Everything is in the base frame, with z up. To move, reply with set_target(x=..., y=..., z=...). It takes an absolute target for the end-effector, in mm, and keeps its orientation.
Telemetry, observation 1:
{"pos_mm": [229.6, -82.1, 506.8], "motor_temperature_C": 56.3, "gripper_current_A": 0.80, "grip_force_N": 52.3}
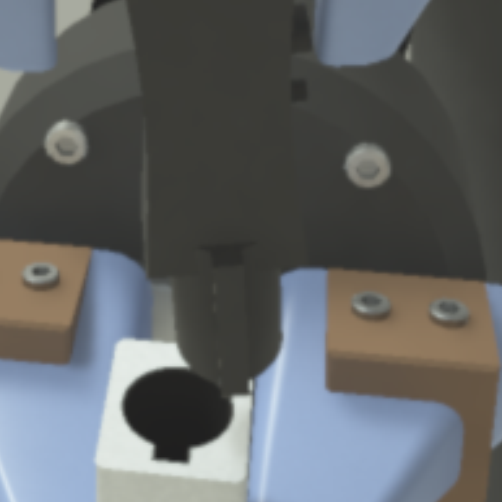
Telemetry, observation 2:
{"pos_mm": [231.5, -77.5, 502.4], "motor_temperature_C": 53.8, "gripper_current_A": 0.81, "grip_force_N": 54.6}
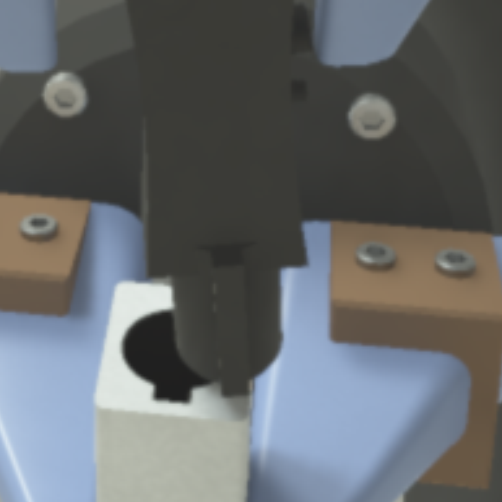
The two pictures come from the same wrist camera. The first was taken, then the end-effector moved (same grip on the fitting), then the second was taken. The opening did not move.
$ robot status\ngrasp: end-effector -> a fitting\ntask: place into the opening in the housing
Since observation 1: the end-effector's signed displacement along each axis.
[1.9, 4.6, -4.4]

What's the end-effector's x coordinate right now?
231.5

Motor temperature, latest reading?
53.8 C
